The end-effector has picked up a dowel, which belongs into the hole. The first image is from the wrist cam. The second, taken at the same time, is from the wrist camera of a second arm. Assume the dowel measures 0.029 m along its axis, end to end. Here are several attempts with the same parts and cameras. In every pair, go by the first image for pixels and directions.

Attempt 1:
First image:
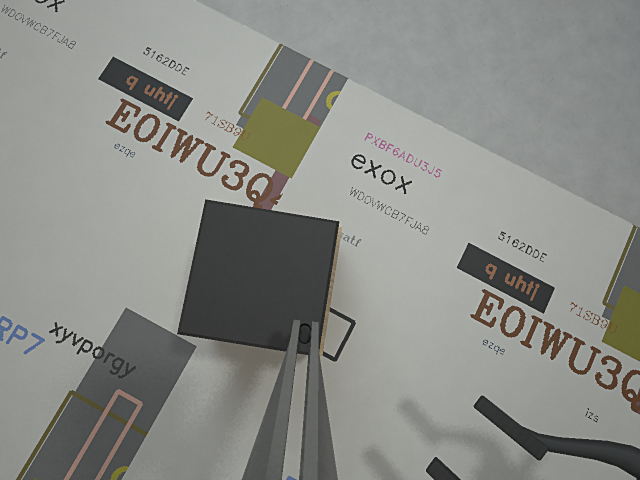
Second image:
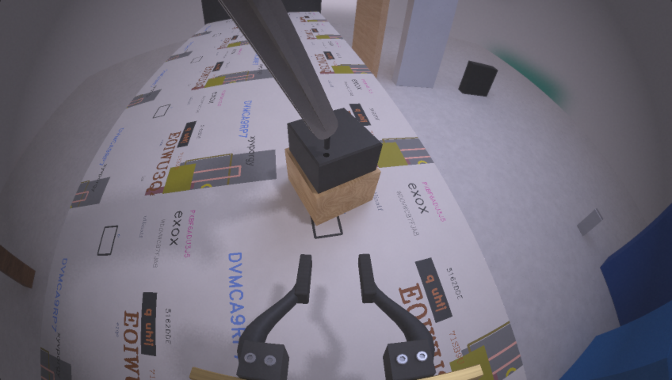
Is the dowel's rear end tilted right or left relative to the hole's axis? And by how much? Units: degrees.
0 degrees
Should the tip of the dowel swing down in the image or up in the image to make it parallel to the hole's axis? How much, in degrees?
0 degrees
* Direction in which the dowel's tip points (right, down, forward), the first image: [-0.04, 0.15, 0.99]
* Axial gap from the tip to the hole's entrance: 0.007 m

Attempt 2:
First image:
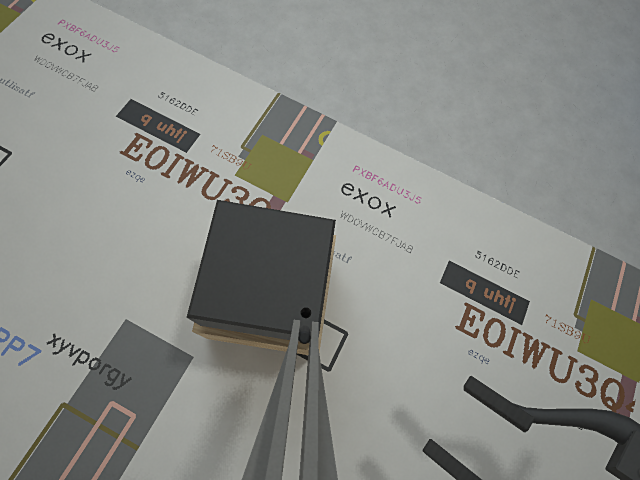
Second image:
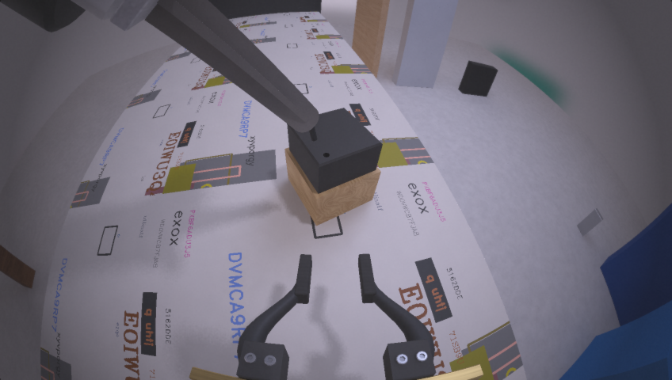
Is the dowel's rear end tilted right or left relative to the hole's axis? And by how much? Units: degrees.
Left, 3 degrees
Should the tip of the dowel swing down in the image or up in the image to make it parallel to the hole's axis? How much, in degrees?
Down, 11 degrees
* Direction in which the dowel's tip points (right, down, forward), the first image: [-0.04, 0.15, 0.99]
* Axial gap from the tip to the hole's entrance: 0.019 m

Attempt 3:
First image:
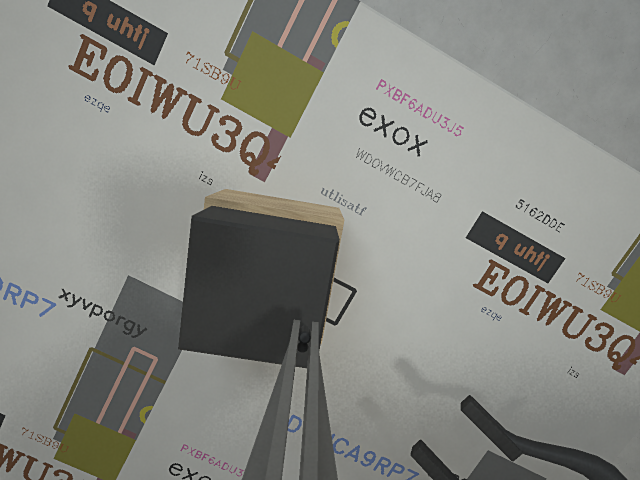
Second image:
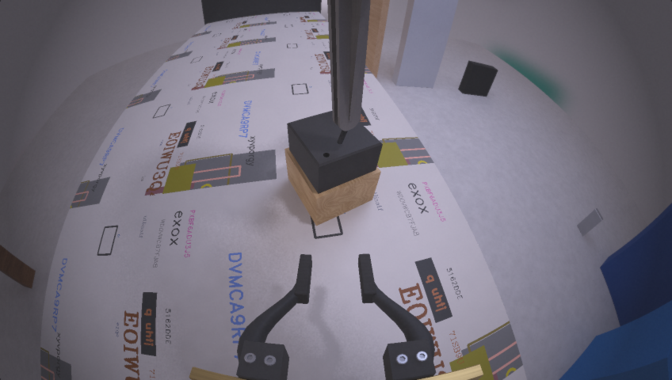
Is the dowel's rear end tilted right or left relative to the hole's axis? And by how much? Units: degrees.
0 degrees
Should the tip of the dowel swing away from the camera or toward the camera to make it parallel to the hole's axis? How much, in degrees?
Toward, 21 degrees
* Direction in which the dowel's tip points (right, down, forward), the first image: [-0.04, 0.15, 0.99]
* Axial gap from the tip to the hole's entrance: 0.007 m
